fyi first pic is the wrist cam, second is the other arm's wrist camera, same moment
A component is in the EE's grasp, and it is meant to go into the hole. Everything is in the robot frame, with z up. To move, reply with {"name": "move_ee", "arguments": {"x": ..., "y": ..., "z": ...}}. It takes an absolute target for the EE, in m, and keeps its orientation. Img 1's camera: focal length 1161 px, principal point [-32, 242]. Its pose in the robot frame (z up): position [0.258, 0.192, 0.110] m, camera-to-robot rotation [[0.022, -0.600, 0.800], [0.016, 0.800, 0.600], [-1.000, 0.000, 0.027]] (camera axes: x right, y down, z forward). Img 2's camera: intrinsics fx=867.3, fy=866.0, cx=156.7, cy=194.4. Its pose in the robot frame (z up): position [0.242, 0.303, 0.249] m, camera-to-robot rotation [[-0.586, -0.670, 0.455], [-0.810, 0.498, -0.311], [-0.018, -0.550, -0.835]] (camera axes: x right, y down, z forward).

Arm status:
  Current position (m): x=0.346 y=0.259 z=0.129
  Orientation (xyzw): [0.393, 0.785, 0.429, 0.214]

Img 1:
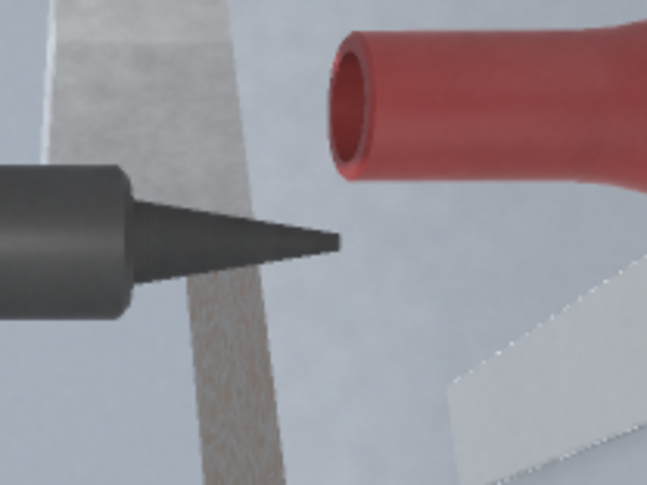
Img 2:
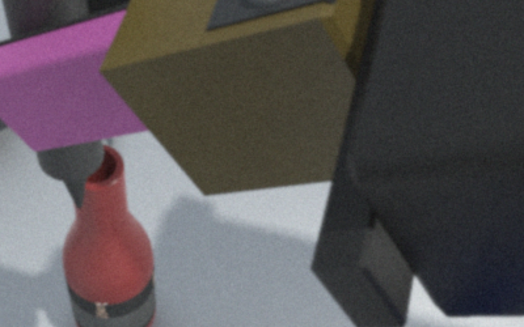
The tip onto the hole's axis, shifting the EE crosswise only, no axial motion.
{"name": "move_ee", "arguments": {"x": 0.354, "y": 0.249, "z": 0.129}}
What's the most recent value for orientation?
[0.393, 0.785, 0.429, 0.214]
